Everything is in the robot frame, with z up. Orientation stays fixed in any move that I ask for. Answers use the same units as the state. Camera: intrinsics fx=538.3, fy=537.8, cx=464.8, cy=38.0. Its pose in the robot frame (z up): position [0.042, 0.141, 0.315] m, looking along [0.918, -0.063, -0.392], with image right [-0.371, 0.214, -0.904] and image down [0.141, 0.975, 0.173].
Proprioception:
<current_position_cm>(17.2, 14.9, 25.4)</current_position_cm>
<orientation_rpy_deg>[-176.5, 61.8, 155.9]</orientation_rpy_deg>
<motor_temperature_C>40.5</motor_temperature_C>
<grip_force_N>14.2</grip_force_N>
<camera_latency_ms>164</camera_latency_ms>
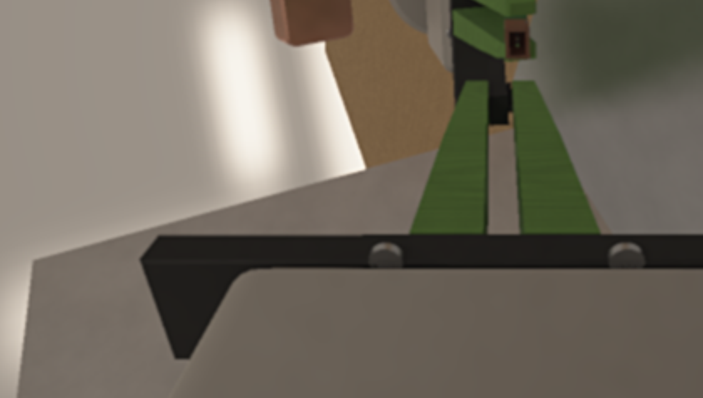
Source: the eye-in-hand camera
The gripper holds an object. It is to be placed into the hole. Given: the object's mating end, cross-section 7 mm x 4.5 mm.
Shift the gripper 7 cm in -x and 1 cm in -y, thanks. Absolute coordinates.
(10.2, 13.9, 25.4)
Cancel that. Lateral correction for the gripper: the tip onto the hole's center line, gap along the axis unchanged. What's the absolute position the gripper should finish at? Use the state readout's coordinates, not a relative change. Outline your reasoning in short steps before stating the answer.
Now at (17.2, 14.9, 25.4)
Move by (-0.5, -0.4, -0.5)
x: 17.2 - 0.5 = 16.7
y: 14.9 - 0.4 = 14.5
z: 25.4 - 0.5 = 24.9
Final answer: (16.7, 14.5, 24.9)
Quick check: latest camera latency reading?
164 ms
